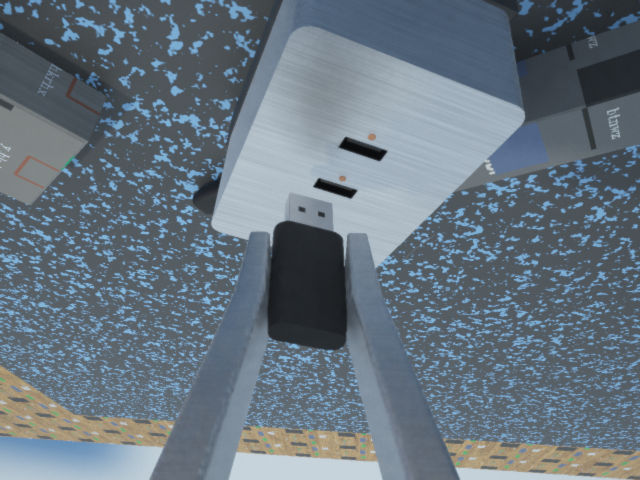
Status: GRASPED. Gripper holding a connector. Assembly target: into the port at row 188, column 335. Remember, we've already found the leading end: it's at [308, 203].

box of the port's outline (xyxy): [312, 177, 358, 199]
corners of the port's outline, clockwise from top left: [318, 177], [358, 190], [351, 199], [312, 186]
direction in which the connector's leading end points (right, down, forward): [-0.01, -0.72, 0.69]
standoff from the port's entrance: 10.6 mm
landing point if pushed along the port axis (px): [312, 172]
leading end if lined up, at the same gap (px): [332, 218]
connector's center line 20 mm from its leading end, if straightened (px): [301, 267]

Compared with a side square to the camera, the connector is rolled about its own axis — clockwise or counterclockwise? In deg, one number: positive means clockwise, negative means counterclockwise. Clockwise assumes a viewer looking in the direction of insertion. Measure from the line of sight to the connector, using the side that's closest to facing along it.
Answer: 18.3

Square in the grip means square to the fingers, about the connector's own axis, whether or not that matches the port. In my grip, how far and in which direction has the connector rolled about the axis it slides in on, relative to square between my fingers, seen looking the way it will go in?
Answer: 18.3° clockwise

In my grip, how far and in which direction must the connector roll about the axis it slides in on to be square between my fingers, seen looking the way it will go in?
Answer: 18.3° counterclockwise

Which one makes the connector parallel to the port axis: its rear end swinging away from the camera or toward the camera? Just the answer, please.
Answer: away

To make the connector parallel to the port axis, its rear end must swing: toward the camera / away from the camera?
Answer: away

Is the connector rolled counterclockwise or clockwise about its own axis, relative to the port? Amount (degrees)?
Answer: 2.5° counterclockwise

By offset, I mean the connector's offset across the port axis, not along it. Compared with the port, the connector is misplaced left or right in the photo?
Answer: Left

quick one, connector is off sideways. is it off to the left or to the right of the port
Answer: to the left

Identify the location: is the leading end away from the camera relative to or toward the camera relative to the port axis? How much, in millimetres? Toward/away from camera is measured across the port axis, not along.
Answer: 6.1 mm toward
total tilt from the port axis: 12.0°
